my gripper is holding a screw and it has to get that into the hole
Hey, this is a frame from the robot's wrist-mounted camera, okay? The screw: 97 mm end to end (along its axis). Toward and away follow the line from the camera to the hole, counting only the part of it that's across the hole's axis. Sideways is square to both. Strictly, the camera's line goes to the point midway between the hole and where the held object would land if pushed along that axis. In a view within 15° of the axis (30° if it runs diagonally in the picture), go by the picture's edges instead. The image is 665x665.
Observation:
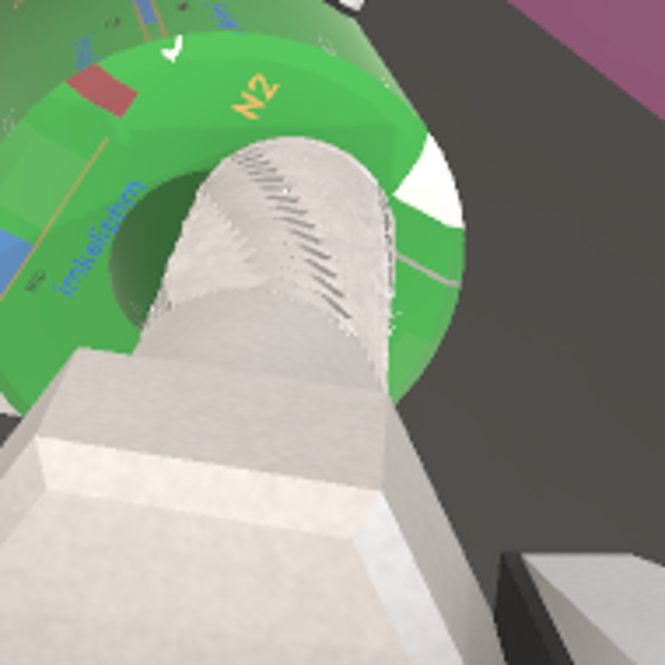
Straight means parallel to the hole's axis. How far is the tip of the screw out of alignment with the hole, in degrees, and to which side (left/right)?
10 degrees, right
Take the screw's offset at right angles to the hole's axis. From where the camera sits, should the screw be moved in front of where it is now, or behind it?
behind
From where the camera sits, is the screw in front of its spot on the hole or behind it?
in front
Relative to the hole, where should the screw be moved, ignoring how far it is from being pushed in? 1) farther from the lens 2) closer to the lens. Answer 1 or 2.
1
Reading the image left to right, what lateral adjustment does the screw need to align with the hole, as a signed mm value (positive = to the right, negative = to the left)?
-8.6 mm
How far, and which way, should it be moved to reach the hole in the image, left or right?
8.6 mm left
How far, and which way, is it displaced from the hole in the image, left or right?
8.6 mm right
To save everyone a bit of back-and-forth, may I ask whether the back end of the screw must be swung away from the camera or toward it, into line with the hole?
Away
